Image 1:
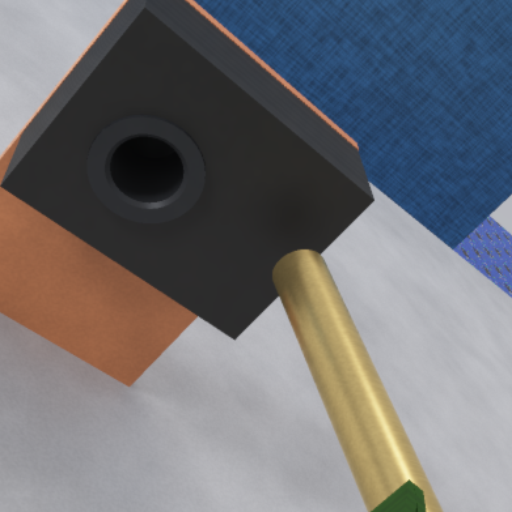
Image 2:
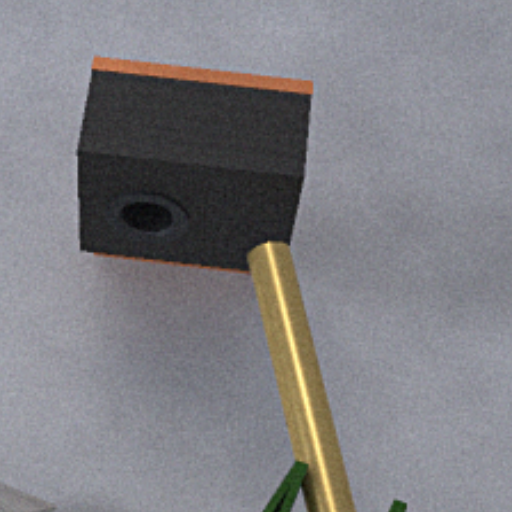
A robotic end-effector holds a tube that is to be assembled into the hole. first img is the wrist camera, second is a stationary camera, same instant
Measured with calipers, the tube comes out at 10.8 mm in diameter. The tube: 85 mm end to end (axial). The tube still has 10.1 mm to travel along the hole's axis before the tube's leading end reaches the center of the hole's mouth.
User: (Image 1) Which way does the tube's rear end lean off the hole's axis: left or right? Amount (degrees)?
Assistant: 12 degrees right
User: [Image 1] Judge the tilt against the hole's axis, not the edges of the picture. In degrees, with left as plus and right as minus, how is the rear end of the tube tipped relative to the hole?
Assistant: -12°
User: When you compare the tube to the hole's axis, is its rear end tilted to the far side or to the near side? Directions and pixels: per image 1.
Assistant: far side
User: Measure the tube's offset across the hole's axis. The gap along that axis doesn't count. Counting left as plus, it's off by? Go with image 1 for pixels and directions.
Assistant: -28 mm
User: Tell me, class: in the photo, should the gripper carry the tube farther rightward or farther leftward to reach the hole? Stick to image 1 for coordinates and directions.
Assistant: It should carry it farther leftward.
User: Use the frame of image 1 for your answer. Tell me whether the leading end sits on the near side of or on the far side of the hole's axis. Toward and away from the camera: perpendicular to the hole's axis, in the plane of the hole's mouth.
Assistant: far side
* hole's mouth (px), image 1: (146,172)
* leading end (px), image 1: (299,271)
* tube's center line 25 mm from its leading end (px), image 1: (339,362)
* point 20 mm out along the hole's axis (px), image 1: (140,220)
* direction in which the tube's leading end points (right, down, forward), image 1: [-0.35, -0.70, 0.62]
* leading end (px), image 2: (268,254)
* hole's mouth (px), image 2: (147,219)
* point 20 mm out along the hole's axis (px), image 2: (137,285)
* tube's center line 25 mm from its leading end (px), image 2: (290,341)
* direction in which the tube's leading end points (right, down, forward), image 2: [-0.16, -0.87, 0.46]
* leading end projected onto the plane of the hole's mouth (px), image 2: (272,220)
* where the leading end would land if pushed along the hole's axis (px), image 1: (295,246)
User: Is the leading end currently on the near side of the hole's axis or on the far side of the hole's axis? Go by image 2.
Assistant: near side
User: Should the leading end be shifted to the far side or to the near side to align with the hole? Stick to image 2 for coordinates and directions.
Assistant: far side
